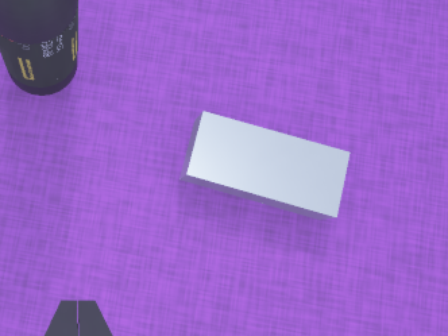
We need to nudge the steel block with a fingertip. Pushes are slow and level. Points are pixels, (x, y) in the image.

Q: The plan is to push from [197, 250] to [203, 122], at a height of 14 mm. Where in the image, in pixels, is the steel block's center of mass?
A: [262, 166]

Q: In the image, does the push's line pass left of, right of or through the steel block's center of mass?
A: Left of it

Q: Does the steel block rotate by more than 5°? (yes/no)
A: yes
